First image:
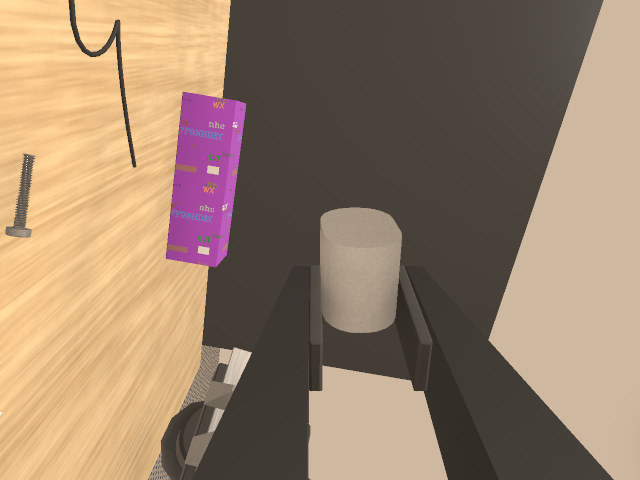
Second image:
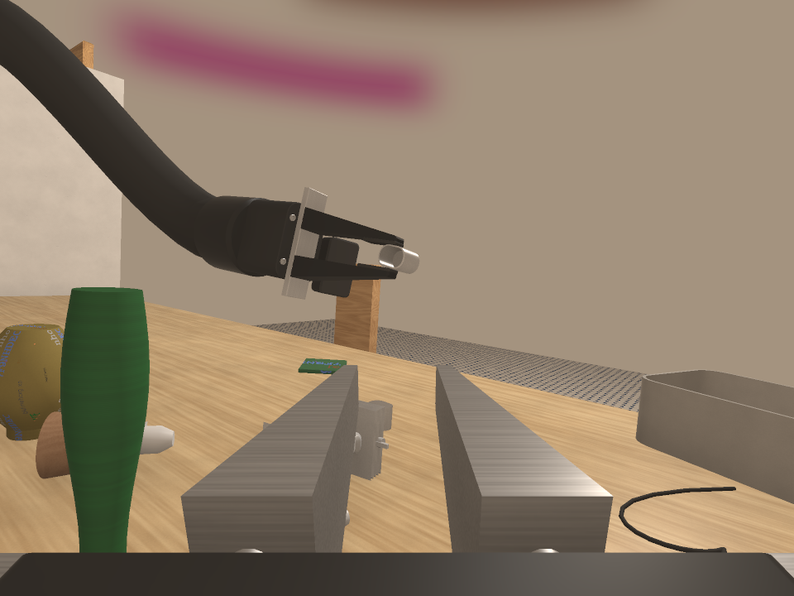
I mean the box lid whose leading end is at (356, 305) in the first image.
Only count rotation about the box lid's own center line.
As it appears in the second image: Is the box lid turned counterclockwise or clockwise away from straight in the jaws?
Clockwise
